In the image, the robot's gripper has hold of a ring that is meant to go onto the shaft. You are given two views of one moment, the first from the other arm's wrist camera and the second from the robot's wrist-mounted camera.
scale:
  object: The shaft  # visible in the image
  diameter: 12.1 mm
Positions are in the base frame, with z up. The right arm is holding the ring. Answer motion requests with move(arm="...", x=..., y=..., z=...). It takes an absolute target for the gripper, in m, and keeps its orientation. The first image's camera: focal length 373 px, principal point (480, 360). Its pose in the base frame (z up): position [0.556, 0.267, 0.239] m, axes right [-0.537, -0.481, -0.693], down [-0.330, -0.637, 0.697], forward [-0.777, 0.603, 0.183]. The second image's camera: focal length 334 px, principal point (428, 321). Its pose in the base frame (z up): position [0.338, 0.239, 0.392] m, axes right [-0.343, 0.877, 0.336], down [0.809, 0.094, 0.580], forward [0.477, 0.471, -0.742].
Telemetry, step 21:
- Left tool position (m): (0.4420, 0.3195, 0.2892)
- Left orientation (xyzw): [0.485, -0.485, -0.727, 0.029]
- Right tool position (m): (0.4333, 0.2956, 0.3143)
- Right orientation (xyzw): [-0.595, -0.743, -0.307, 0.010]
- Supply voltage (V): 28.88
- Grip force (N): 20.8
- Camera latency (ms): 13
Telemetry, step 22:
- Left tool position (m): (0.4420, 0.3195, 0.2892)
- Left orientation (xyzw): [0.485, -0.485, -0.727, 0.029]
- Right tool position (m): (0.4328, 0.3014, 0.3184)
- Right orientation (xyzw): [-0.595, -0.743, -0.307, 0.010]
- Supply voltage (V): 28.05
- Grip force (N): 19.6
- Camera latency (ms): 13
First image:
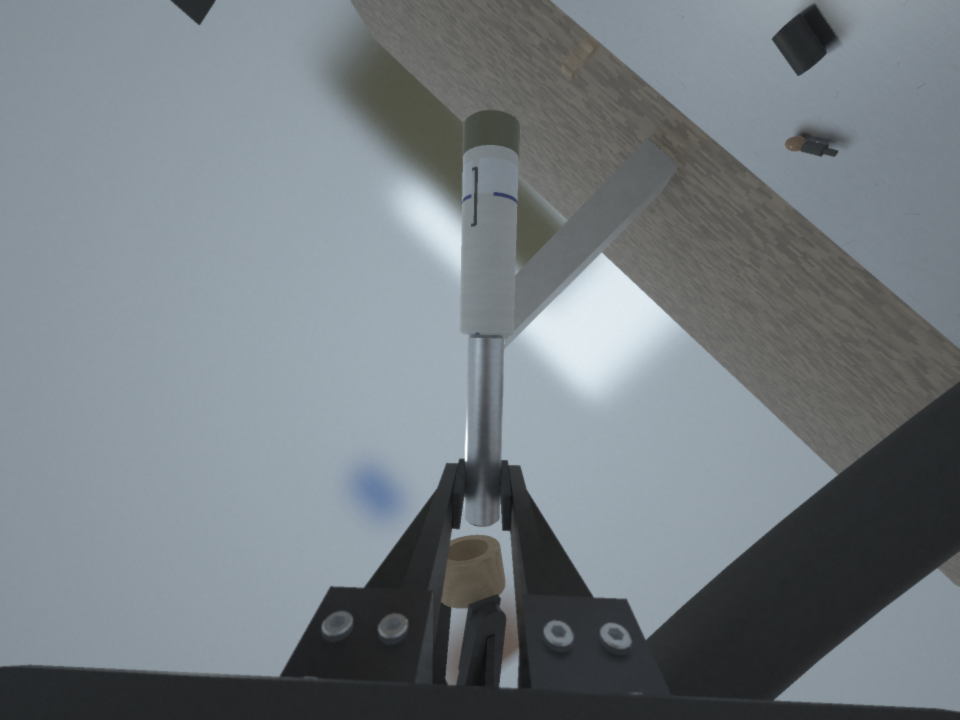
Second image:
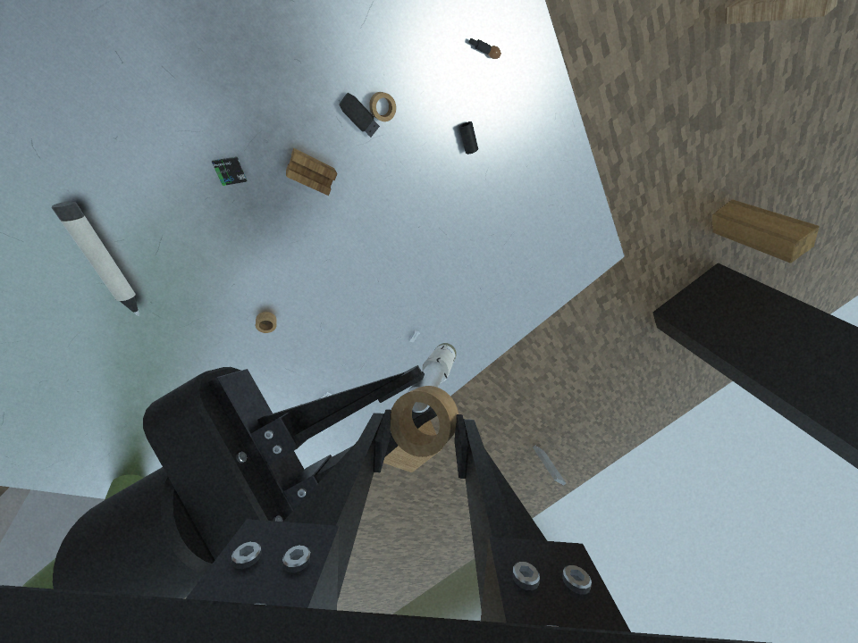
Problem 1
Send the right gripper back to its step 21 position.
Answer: move(arm="right", x=0.4333, y=0.2956, z=0.3143)
